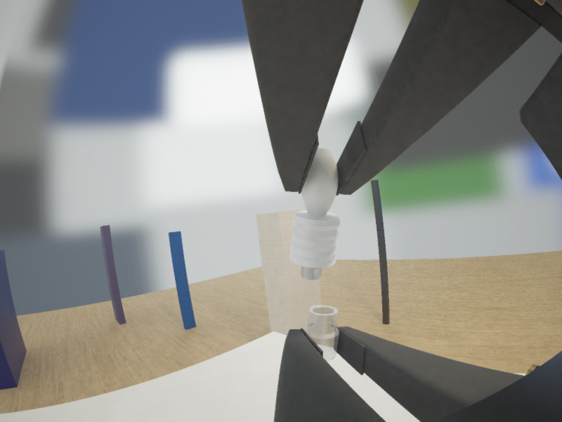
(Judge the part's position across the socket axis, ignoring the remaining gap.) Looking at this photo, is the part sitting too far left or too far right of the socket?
It's sitting too far left.

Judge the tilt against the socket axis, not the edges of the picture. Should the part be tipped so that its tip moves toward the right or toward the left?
Its tip should move toward the right.

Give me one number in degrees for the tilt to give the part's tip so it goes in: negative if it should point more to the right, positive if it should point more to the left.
-2.8°

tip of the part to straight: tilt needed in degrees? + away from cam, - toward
-11.1°

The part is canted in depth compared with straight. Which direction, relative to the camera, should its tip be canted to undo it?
Toward the camera
